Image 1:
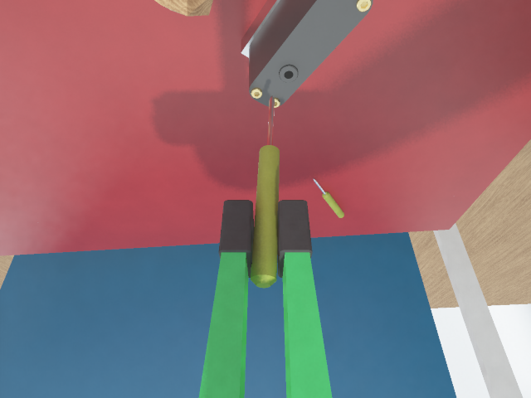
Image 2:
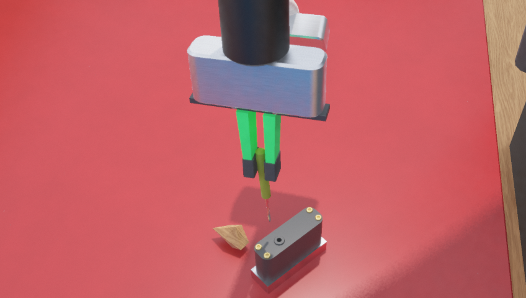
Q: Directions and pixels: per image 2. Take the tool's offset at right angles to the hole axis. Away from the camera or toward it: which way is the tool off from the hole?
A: away
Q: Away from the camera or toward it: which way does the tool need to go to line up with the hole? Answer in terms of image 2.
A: toward
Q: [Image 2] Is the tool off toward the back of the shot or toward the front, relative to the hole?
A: Toward the back
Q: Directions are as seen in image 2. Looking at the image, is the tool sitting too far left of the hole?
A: Yes
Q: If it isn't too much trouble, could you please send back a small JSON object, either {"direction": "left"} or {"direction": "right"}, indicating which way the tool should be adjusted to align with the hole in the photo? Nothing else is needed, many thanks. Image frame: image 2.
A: {"direction": "right"}
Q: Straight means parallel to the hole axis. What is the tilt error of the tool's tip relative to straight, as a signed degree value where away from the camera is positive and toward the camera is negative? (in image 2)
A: -3°
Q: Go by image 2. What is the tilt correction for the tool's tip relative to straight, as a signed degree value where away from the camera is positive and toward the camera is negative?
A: +3°
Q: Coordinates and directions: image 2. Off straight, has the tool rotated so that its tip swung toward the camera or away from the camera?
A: Toward the camera
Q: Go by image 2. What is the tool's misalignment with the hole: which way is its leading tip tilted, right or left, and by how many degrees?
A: Right, 3 degrees
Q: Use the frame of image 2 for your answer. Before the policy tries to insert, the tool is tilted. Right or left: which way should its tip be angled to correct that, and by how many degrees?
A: Left, 3 degrees
